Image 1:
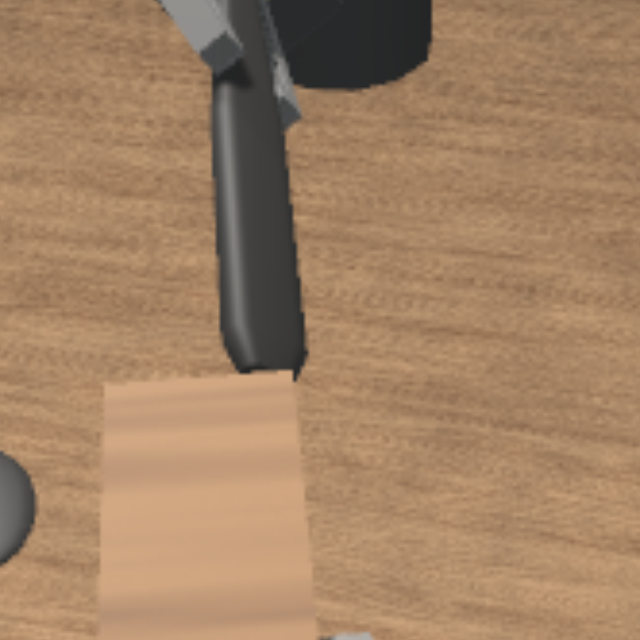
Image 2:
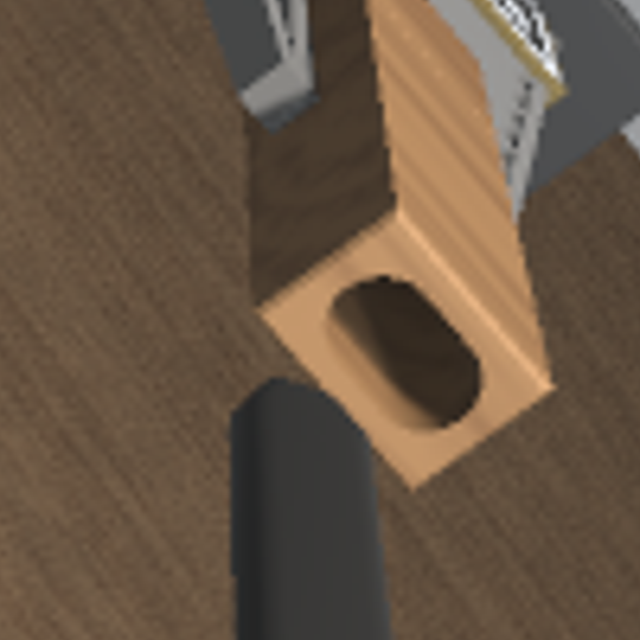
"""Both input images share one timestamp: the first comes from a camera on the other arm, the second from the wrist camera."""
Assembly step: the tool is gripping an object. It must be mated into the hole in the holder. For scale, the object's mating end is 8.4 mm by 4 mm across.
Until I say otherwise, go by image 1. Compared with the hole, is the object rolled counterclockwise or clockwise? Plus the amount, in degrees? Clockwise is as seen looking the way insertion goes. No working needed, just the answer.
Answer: counterclockwise, 32°
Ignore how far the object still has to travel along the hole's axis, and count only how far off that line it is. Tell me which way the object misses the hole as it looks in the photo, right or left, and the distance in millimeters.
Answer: Right, 6 millimeters
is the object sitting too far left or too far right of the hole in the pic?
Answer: too far right
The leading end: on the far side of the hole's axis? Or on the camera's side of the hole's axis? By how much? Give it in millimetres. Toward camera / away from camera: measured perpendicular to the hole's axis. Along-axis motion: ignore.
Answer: far side, 4 mm
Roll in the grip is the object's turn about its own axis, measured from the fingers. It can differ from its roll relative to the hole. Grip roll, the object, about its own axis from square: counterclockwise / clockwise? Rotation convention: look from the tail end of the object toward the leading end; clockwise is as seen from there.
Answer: clockwise
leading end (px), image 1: (267, 379)
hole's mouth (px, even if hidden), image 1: (203, 423)
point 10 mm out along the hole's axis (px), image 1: (200, 338)
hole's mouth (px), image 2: (403, 354)
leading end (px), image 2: (297, 403)
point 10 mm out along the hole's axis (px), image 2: (415, 440)
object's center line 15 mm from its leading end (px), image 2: (307, 547)
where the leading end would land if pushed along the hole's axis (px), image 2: (292, 328)
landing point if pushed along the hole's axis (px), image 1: (273, 454)
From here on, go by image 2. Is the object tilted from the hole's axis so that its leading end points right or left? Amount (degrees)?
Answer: 0°
